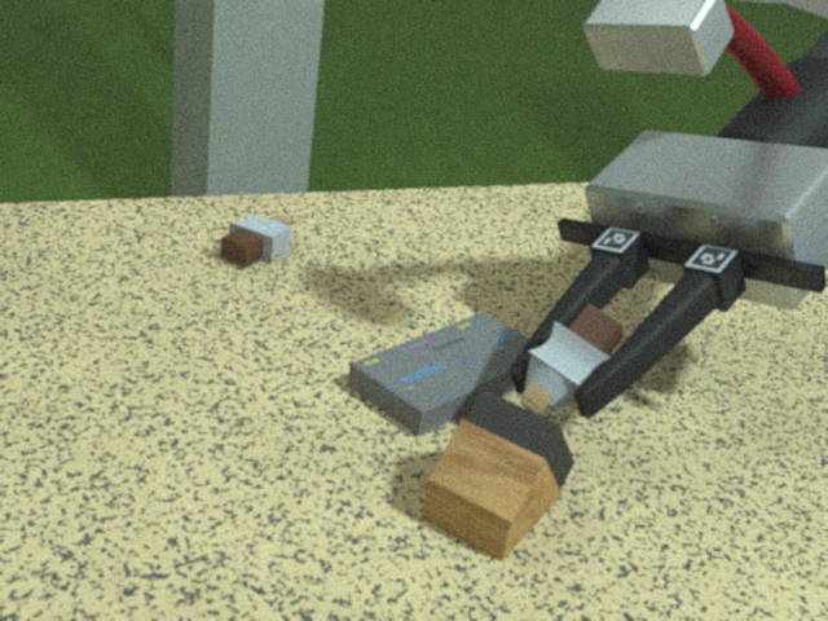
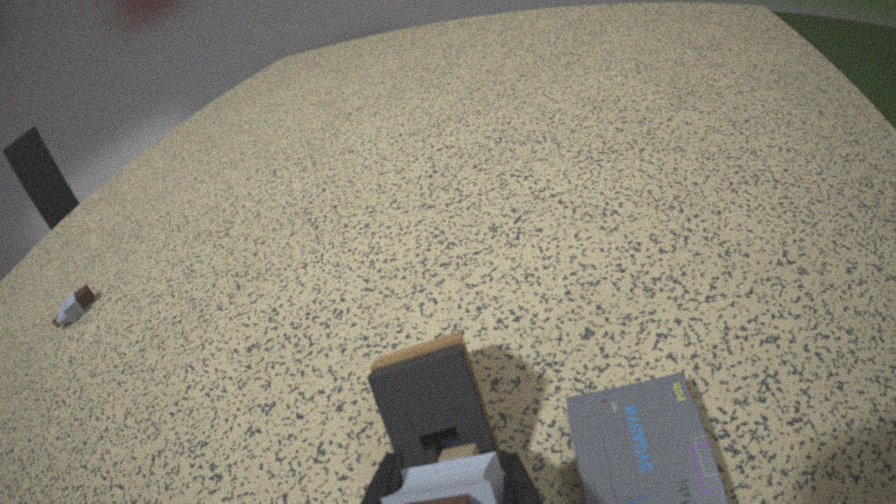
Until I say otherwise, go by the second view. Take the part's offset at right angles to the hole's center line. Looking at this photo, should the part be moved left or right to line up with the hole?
It should be moved left.
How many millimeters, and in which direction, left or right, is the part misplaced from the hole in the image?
6.5 mm, right
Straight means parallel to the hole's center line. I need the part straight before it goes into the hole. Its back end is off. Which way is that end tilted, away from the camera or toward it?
Away from the camera.
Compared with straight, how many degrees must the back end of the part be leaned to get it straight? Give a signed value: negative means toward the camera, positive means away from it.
-4°
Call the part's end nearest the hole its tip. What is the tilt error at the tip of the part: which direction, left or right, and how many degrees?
Right, 11°
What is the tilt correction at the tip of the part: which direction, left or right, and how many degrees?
Left, 11°
